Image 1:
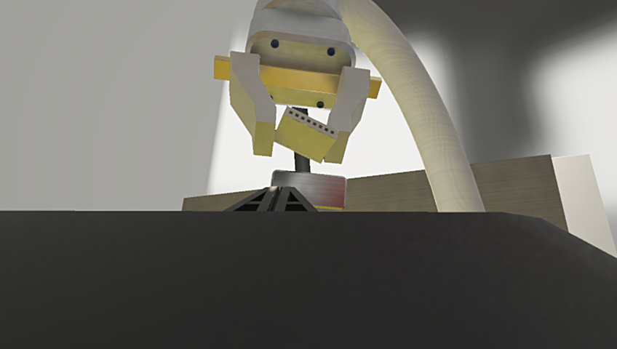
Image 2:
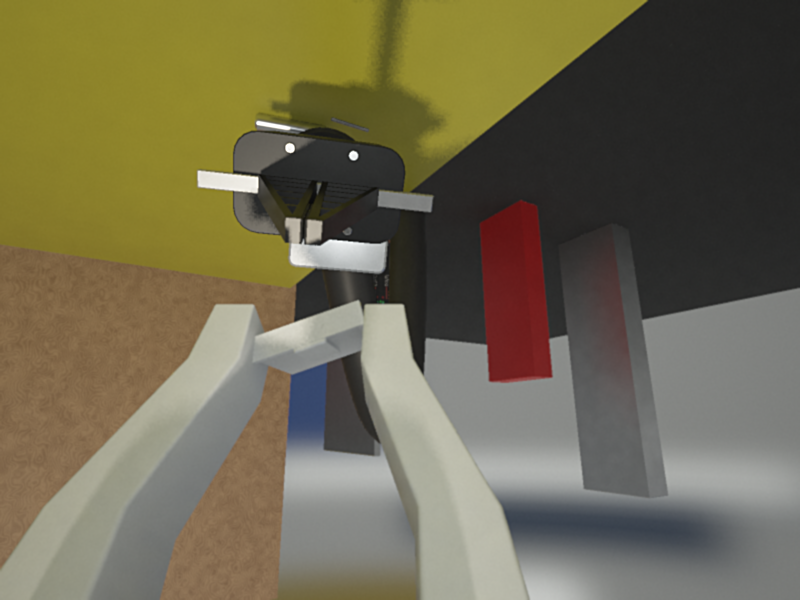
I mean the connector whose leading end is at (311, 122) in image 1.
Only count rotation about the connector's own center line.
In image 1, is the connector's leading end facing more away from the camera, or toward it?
Toward
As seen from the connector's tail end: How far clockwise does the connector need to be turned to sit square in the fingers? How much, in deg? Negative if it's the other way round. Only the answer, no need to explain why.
18
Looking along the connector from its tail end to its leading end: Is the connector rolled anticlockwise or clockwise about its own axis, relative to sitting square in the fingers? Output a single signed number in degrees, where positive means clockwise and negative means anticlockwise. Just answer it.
-18
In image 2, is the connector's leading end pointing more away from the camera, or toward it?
Away
